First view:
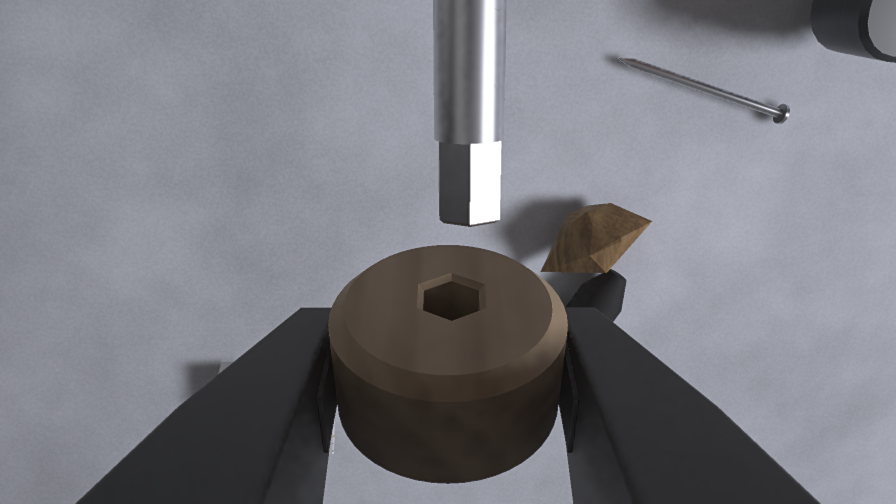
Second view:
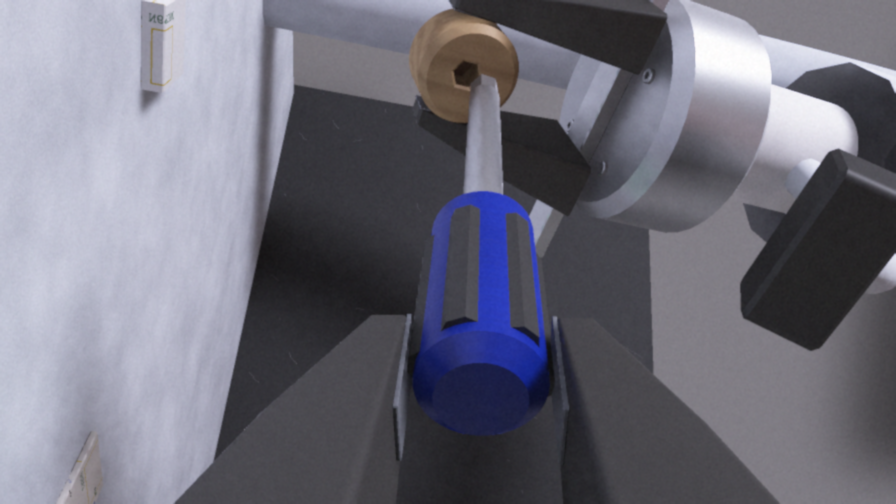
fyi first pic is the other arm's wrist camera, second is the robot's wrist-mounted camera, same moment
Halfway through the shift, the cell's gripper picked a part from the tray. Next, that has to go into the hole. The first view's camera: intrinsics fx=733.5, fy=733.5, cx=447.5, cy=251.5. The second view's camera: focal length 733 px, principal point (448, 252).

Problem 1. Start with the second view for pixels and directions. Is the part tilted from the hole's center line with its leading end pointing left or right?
right
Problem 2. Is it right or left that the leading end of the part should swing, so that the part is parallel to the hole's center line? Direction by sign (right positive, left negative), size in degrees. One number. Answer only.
-16
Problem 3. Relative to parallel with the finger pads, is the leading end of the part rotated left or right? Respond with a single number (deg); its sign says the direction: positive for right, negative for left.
0
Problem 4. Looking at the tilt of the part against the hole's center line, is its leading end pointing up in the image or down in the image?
down
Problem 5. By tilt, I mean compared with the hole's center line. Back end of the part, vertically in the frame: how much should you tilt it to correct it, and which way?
5°, down
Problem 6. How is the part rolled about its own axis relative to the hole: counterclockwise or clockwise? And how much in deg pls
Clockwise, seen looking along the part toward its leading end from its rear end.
2° counterclockwise
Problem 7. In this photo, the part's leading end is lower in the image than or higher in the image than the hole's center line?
higher
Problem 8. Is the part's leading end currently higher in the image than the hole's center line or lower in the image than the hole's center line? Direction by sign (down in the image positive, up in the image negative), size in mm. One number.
-1.5
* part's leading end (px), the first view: (468, 219)
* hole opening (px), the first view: (451, 295)
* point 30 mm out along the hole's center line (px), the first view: (452, 84)
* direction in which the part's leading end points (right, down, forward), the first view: [0.00, 0.95, 0.30]
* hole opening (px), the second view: (467, 75)
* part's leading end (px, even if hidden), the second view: (484, 87)
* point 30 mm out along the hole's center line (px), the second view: (494, 118)
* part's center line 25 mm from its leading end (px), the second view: (484, 118)
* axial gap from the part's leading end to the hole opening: 13.0 mm
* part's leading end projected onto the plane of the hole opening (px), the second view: (473, 70)
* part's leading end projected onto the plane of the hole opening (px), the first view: (466, 301)
